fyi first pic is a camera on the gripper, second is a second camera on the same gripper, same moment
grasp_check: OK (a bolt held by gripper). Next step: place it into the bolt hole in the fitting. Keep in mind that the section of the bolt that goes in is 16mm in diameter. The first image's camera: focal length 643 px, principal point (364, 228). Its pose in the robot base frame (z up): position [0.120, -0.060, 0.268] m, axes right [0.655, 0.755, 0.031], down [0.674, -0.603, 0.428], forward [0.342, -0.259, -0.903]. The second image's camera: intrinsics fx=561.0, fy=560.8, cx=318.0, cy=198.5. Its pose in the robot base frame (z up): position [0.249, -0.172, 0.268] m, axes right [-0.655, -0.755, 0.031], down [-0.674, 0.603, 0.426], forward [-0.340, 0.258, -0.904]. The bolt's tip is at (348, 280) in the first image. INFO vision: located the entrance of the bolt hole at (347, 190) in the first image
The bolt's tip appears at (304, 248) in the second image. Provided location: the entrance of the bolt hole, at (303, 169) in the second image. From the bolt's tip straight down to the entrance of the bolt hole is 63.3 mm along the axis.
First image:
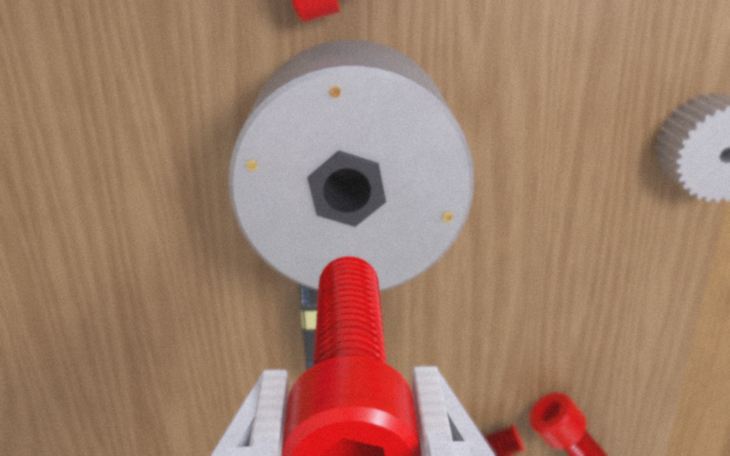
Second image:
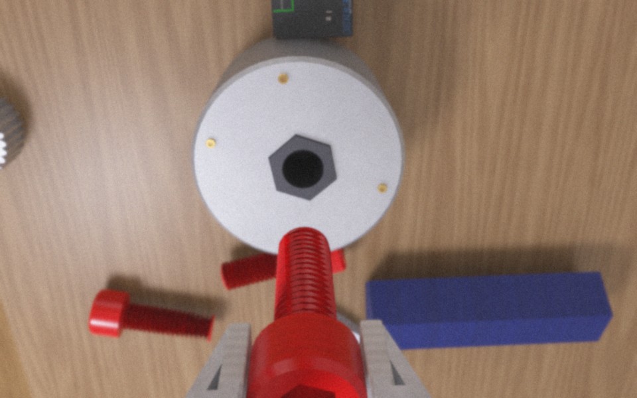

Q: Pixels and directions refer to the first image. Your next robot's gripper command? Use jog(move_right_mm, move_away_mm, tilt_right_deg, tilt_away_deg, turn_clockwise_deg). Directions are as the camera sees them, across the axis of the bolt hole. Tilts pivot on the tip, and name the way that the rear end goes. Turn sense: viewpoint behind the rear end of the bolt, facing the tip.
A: jog(0.0, 0.0, 0, 0, 0)
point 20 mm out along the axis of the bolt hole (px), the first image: (347, 213)
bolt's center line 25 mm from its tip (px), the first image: (349, 336)
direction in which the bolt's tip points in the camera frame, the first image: [-0.03, -0.43, 0.90]
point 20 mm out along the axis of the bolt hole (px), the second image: (303, 189)
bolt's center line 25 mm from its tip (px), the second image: (305, 296)
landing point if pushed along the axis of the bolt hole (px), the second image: (303, 169)
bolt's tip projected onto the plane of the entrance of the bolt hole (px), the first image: (347, 190)
